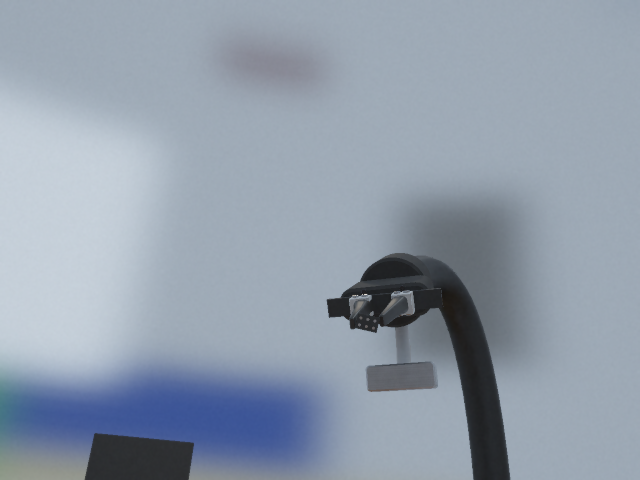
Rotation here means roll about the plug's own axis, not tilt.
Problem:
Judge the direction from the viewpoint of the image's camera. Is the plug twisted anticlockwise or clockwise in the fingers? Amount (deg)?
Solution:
Clockwise, 17.6°

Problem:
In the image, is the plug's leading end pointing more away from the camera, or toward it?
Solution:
Toward

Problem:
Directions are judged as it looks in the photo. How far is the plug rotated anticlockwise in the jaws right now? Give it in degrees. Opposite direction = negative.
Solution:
-17.6

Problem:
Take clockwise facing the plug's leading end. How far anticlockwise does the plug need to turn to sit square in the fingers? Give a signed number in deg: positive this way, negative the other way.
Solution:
17.6
